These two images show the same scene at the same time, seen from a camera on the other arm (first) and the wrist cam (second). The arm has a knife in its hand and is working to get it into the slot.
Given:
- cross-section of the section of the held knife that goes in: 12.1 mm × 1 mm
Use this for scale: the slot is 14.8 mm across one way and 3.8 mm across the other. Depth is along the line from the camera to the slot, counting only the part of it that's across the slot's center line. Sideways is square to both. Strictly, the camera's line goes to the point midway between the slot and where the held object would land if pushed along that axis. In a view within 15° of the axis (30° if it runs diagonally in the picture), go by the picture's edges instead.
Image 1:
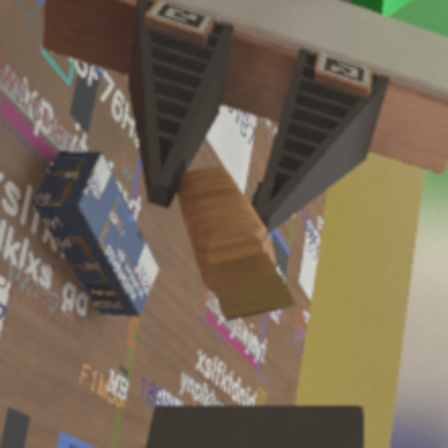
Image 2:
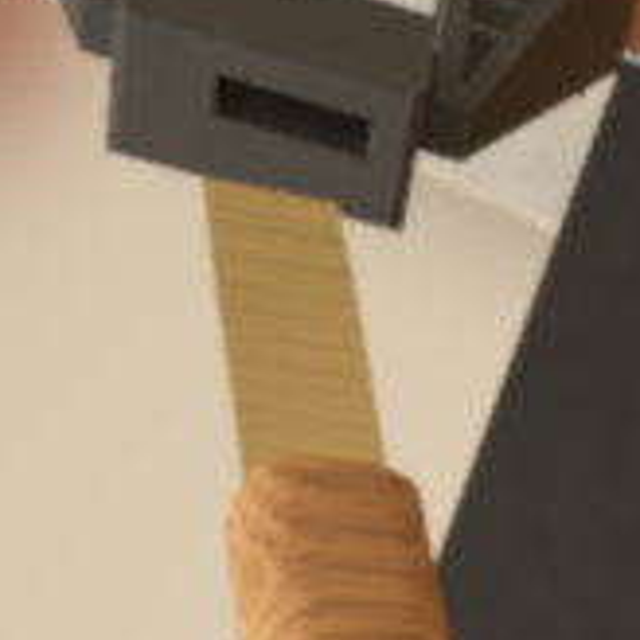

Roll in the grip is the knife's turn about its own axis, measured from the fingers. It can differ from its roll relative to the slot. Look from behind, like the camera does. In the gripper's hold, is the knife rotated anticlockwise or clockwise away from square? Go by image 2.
It's rotated clockwise by 25.3 degrees.
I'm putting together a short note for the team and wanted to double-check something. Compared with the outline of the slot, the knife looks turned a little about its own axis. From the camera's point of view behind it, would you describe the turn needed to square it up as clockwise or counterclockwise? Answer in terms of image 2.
Counterclockwise
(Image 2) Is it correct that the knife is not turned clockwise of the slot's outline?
No
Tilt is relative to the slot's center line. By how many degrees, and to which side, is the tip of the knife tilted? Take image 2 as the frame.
17.9° to the left
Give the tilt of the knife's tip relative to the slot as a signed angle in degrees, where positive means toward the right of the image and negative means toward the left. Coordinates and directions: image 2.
-17.9°
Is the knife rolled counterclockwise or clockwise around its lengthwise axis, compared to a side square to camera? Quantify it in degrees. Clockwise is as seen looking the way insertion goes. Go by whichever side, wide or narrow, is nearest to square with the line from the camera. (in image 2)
clockwise, 19.8°
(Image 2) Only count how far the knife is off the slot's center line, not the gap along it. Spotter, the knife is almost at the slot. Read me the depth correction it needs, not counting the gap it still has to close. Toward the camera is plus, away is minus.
-1.6 mm
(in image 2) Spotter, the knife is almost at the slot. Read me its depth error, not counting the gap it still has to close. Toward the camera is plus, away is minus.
+1.6 mm
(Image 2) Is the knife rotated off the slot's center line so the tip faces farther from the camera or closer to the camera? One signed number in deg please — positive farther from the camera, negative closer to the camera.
-20.2
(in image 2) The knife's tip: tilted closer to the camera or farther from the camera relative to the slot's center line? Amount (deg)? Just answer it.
closer, 20.2°
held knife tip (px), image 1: [260, 312]
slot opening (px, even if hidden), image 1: [247, 428]
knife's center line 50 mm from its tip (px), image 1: [227, 238]
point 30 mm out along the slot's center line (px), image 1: [264, 295]
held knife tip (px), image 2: [270, 192]
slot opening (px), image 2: [293, 118]
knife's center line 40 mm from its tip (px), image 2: [334, 586]
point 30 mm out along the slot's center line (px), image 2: [260, 240]
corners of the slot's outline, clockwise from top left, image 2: [218, 74], [373, 120], [366, 159], [213, 115]
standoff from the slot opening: 23.8 mm
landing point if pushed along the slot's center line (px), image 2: [296, 100]
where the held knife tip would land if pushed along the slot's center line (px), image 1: [246, 420]
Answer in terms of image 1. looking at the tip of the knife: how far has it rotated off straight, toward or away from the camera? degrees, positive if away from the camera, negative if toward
-24.8°
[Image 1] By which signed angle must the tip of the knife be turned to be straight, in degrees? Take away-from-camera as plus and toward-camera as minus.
+24.8°
